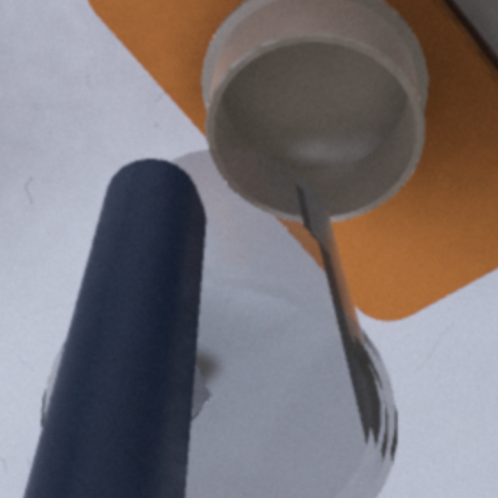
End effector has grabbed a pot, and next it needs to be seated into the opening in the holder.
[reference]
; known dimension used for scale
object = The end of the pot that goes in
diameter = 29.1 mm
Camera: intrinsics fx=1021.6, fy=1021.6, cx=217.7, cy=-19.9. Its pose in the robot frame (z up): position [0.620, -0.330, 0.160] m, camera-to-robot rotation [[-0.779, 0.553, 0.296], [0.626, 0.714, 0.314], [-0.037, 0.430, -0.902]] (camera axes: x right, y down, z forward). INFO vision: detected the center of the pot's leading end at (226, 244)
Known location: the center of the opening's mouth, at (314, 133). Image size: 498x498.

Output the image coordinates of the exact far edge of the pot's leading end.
(222, 335)
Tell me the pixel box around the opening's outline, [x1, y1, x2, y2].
[214, 42, 416, 217]
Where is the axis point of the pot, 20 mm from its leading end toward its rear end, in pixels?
(222, 338)
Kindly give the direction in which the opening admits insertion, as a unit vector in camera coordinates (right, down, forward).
[0.08, -0.38, 0.92]
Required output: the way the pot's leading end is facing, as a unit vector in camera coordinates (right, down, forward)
[0.03, -0.30, 0.95]
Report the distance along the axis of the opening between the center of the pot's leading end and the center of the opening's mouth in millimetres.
23.9 mm
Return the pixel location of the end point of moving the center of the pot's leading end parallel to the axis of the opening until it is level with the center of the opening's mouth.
(237, 151)
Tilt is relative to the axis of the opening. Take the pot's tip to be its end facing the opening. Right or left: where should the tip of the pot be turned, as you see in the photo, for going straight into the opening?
right
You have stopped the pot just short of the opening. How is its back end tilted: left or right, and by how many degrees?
Right, 2.8°
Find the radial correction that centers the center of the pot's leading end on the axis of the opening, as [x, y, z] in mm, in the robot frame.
[-11.6, 4.4, 0.3]
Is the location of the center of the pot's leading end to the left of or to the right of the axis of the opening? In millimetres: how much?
11.7 mm left
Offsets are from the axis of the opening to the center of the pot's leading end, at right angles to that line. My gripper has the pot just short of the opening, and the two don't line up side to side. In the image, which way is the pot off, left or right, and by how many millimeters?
Left, 11.7 mm
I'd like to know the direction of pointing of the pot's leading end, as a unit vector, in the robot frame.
[0.09, 0.10, -0.99]
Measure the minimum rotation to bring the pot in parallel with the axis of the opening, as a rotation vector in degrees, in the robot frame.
[-2, 5, 0]
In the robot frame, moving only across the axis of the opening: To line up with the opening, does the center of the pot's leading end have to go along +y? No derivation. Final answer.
Yes
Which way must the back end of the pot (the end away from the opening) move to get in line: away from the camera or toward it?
Away from the camera
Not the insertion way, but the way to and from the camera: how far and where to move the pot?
4.1 mm closer to the camera
